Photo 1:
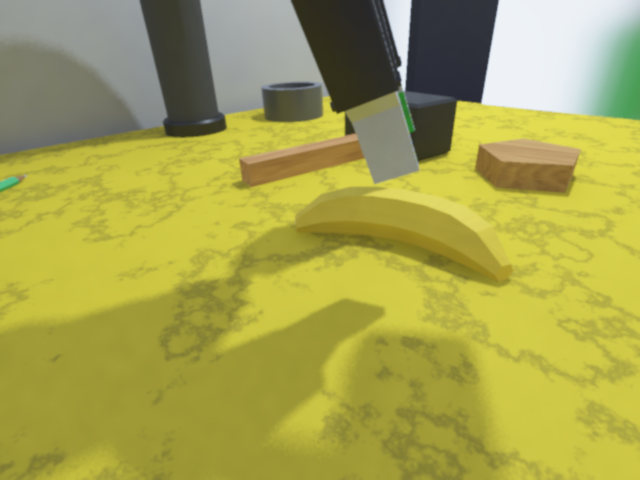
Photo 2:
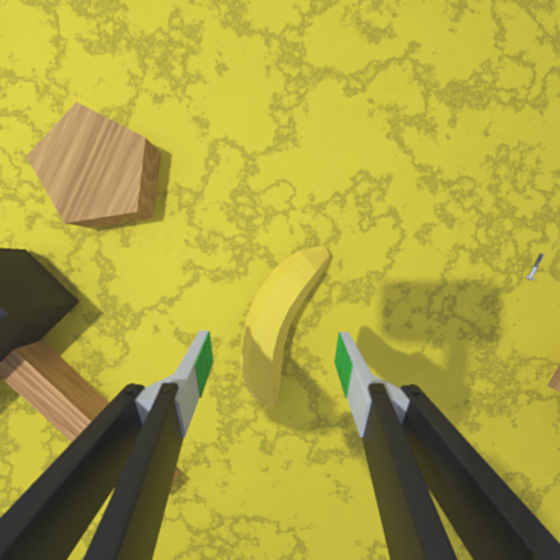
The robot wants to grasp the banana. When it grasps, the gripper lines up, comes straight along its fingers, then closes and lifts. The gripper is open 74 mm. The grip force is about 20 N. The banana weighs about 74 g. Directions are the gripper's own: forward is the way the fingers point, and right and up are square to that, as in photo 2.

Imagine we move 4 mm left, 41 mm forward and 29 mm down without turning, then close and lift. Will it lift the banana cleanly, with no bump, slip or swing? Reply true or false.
true
